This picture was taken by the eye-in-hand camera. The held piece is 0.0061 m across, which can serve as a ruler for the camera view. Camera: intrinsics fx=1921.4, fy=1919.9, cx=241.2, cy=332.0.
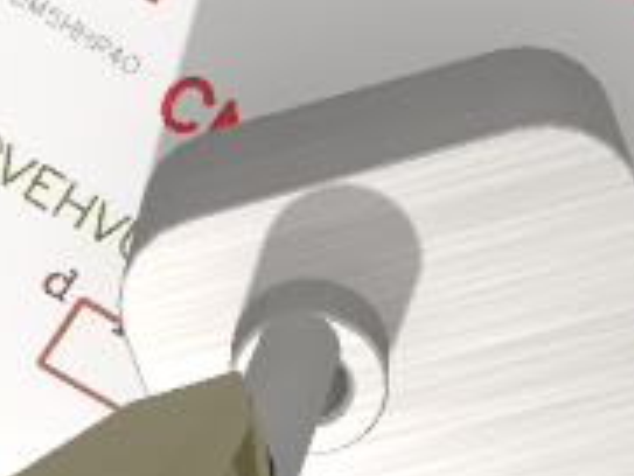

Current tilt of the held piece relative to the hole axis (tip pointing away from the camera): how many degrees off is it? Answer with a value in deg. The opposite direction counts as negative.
0
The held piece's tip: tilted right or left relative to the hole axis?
Right
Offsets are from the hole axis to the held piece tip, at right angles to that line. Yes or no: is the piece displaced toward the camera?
Yes
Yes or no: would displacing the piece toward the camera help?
No
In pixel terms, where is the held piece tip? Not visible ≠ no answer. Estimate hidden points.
(302, 342)
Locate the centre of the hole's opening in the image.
(308, 387)
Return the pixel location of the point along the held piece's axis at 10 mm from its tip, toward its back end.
(277, 405)
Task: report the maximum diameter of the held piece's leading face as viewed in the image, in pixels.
60 px
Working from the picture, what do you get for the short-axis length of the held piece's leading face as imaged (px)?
52 px
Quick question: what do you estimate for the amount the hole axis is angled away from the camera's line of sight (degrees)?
28 degrees
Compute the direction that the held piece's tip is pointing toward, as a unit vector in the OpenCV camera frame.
[0.20, -0.43, 0.88]
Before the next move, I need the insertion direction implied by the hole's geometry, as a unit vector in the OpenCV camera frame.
[0.05, -0.44, 0.90]
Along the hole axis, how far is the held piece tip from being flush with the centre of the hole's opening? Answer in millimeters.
10.4 mm
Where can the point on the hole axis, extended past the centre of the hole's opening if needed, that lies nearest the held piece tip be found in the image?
(305, 450)
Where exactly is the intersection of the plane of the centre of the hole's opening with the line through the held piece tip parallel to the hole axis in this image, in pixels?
(305, 284)
